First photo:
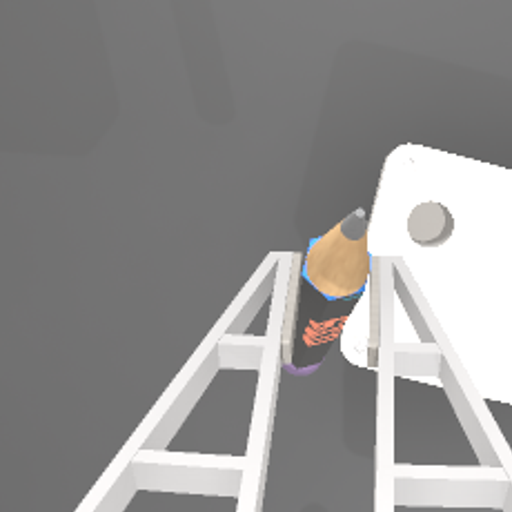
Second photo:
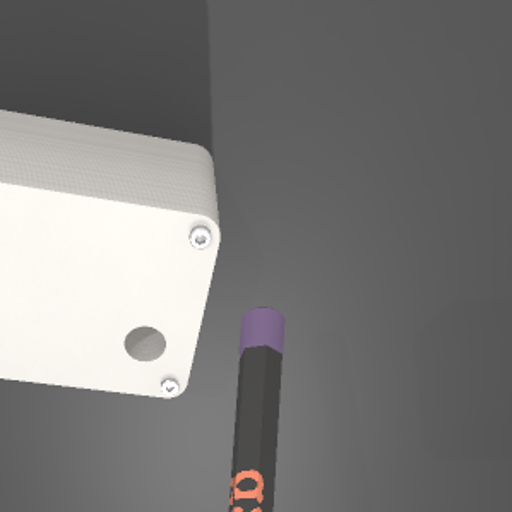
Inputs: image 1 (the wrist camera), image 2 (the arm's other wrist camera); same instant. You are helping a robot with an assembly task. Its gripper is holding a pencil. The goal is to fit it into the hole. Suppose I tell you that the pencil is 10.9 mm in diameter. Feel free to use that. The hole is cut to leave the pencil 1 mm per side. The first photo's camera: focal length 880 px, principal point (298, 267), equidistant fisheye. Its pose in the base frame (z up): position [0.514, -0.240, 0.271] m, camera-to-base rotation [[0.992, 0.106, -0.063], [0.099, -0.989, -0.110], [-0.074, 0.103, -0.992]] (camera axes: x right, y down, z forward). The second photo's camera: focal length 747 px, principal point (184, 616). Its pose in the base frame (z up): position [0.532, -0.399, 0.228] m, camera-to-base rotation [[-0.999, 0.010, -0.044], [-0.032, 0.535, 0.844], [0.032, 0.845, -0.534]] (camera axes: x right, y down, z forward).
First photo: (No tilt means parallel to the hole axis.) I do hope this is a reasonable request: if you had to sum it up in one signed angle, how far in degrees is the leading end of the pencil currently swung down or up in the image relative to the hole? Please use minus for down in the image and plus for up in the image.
-20°
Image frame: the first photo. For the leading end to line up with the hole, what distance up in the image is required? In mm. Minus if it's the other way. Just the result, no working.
29
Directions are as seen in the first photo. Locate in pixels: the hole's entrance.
(430, 224)
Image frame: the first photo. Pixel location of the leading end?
(300, 353)
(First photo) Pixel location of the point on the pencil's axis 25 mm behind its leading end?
(308, 335)
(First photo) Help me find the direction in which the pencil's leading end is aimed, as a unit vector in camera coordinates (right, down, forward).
[-0.06, 0.25, 0.97]
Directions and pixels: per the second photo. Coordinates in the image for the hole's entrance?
(145, 344)
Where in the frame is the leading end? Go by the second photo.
(263, 317)
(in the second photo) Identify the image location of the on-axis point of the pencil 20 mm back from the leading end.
(258, 391)
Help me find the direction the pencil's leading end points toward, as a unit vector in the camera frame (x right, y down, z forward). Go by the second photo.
[0.08, -0.98, 0.20]
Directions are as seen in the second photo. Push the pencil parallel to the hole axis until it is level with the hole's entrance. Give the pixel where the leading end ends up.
(253, 245)
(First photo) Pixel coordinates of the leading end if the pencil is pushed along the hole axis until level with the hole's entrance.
(308, 330)
